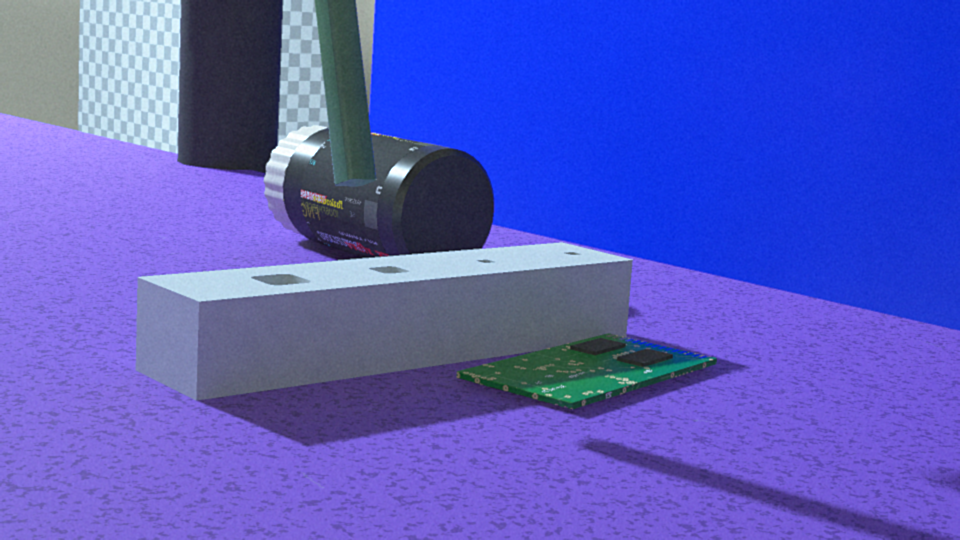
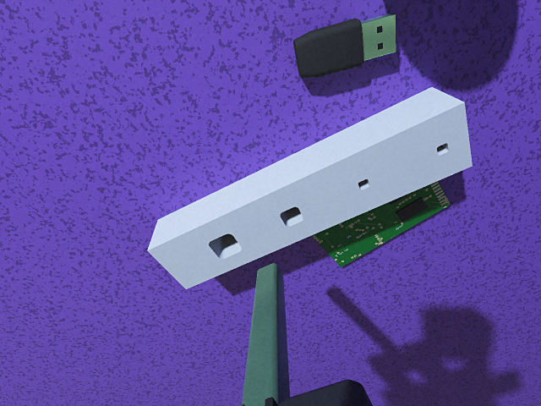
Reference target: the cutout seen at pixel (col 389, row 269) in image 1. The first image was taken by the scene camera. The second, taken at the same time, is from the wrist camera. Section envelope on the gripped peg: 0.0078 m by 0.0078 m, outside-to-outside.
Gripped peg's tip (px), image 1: [355, 182]
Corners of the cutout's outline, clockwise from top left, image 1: [366, 268], [392, 265], [412, 271], [385, 274]
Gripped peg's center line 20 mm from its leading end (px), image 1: [346, 98]
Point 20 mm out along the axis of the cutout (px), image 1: [393, 188]
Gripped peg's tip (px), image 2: [270, 275]
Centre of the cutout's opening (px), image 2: [291, 216]
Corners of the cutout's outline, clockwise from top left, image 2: [278, 213], [297, 205], [304, 219], [286, 227]
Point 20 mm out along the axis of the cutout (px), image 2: [300, 250]
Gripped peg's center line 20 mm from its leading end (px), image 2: [269, 306]
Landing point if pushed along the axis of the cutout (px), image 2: [265, 235]
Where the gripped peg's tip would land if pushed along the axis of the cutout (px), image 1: [351, 276]
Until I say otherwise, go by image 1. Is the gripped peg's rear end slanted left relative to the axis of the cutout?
Yes
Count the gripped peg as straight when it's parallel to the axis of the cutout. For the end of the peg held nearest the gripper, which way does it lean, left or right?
left
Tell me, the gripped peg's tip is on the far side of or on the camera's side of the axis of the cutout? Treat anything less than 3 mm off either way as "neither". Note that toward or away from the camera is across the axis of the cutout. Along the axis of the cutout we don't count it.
Camera's side
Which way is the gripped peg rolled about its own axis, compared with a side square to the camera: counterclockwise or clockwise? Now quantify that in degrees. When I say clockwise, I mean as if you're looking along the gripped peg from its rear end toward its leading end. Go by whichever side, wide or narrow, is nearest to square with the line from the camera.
35 degrees counterclockwise
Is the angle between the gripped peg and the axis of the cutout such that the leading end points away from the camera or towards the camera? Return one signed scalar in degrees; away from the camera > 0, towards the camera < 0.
-18
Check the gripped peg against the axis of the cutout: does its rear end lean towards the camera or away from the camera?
Away
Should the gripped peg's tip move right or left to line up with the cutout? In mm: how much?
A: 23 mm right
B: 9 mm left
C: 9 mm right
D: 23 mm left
C
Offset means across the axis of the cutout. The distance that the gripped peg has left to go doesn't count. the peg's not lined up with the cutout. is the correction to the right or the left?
to the right
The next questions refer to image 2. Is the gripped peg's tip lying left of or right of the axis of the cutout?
Left
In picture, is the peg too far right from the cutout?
No
